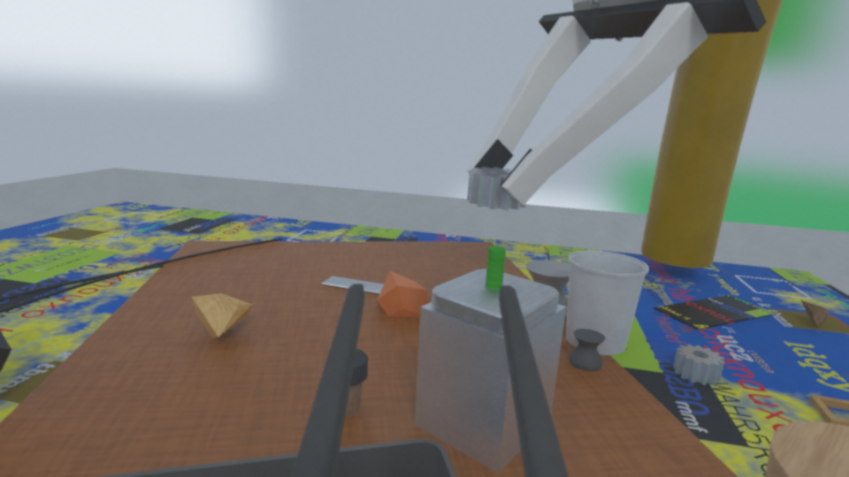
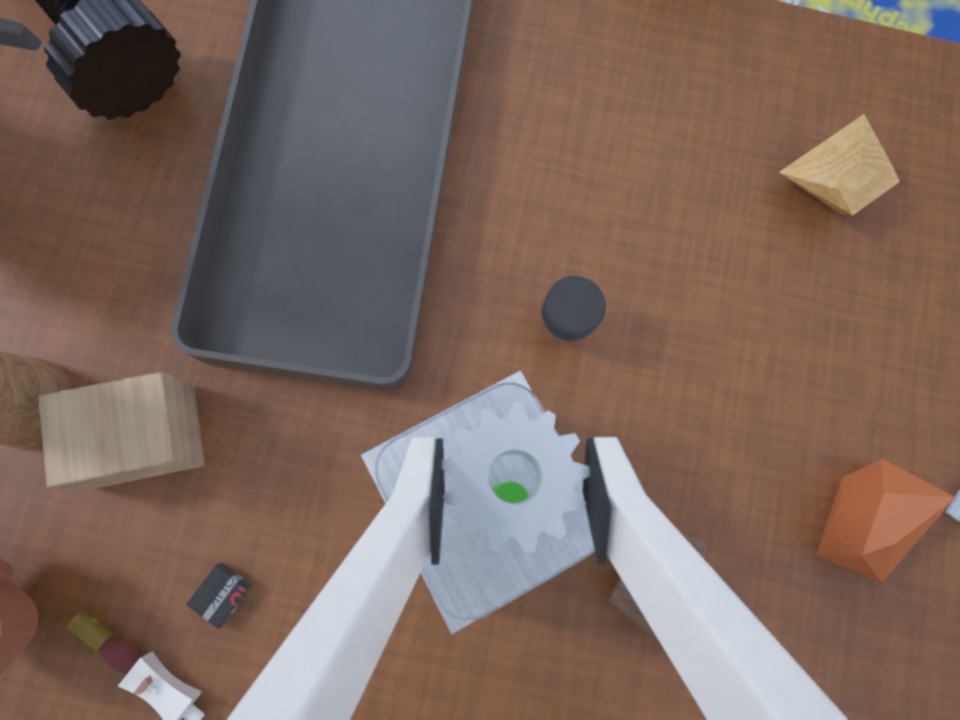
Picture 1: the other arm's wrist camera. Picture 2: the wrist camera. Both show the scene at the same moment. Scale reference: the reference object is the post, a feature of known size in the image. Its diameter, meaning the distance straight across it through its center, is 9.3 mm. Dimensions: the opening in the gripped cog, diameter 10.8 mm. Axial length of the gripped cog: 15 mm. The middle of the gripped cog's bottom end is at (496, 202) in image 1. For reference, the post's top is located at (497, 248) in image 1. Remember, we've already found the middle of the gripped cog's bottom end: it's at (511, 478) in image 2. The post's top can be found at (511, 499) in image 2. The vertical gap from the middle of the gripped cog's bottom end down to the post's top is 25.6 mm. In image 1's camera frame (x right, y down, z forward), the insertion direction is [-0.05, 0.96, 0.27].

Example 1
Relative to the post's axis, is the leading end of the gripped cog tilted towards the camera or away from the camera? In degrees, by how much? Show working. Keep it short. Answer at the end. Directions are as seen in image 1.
If it were straight, the gripped cog would be seen about 79° from end-on
It's seen about 76° from end-on
Its tail end leans 79 - 76 = 3° towards the camera, so its leading end points away from the camera
Final answer: 3° away
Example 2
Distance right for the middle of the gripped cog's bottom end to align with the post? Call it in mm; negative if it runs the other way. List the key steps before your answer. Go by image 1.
Leading end at (496, 202), post at (497, 248)
Gap along the axis ≈ 25.6 mm
Pushed straight on, it lands at (491, 250)
Its miss has a component of 5.5 px left
Scale that way ≈ 1.91 px/mm
Offset = 5.5 / 1.91 = 2.9 mm
Final answer: 2.9
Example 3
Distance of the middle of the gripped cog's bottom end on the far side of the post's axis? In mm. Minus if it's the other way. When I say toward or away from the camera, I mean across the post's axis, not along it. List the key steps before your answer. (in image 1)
Leading end at (496, 202), post at (497, 248)
Gap along the axis ≈ 25.6 mm
Pushed straight on, it lands at (491, 250)
Its miss has a component of 2.3 px towards the camera
Scale that way ≈ 0.53 px/mm
Offset = 2.3 / 0.53 = 4.3 mm
Final answer: -4.3
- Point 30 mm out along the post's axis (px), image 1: (502, 192)
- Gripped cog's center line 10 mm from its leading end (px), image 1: (498, 183)
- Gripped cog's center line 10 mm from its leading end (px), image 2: (514, 477)
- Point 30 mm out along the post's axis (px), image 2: (524, 500)
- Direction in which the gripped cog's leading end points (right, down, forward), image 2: [0.00, 0.20, 0.98]
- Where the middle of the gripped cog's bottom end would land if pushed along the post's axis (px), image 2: (502, 481)
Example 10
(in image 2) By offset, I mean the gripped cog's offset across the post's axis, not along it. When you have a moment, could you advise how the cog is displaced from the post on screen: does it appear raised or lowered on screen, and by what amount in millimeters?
Raised, 4.7 mm
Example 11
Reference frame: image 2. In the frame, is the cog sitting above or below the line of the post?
Above
